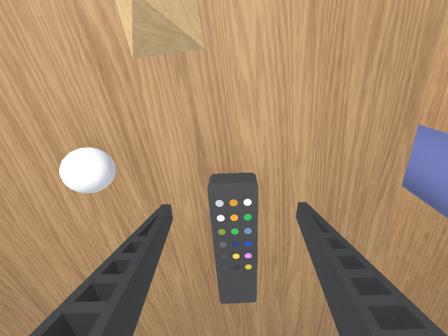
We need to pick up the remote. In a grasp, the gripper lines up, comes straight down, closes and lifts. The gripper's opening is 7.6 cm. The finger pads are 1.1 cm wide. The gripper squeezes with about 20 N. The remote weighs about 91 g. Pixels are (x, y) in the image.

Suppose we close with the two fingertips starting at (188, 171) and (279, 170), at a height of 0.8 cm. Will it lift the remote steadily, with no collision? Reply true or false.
false
